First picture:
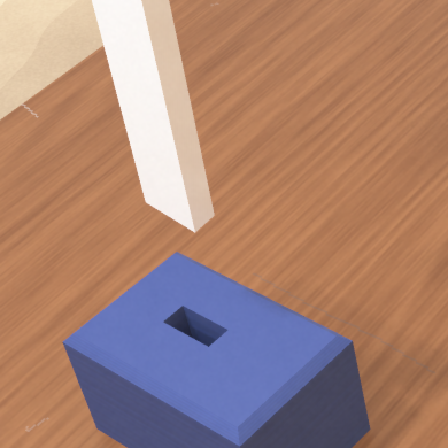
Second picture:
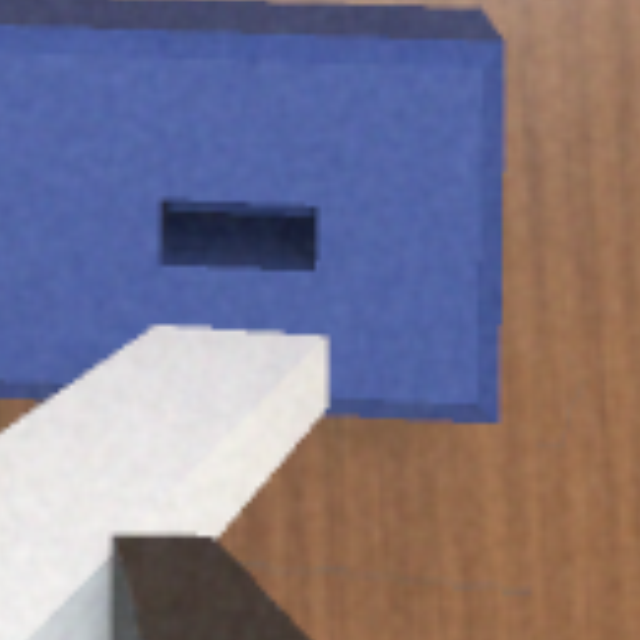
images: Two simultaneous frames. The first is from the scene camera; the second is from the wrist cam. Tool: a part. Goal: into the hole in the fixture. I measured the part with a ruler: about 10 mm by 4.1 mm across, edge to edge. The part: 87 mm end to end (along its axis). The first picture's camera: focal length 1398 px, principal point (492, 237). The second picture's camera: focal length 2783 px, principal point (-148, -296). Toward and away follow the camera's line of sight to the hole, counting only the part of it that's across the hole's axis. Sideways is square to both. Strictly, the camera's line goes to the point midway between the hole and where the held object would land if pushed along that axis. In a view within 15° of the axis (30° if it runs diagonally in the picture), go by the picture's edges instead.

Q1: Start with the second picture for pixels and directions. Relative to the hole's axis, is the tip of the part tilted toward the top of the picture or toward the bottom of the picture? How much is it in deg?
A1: down, 4 degrees
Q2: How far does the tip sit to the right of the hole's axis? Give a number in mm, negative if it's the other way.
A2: 0
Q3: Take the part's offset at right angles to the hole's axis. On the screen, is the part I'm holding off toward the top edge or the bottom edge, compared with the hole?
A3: bottom
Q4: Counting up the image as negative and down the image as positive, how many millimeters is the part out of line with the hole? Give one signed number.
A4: +4 mm
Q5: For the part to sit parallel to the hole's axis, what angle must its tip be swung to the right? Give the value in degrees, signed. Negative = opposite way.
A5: -9
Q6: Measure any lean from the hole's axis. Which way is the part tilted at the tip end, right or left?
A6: Right
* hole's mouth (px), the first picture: (195, 325)
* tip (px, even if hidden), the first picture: (180, 211)
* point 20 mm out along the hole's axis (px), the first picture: (166, 230)
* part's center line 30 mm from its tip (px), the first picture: (145, 63)
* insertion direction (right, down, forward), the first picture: [0.07, 0.75, 0.66]
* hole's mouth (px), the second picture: (238, 235)
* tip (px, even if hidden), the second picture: (242, 364)
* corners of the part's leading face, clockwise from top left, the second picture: (169, 335), (317, 345), (316, 394), (168, 383)
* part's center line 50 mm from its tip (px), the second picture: (37, 547)
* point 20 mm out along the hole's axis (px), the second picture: (234, 299)
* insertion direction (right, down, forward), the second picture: [0.15, 0.00, 0.99]
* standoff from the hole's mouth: 21 mm
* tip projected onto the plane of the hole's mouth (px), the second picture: (245, 291)
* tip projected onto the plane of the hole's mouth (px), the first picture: (209, 310)
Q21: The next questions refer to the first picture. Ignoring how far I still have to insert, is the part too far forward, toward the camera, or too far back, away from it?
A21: It's too far back.
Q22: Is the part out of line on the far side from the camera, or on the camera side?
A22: On the far side from the camera, 2 mm.
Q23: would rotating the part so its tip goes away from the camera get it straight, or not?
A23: no
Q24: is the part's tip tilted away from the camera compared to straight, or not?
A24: yes
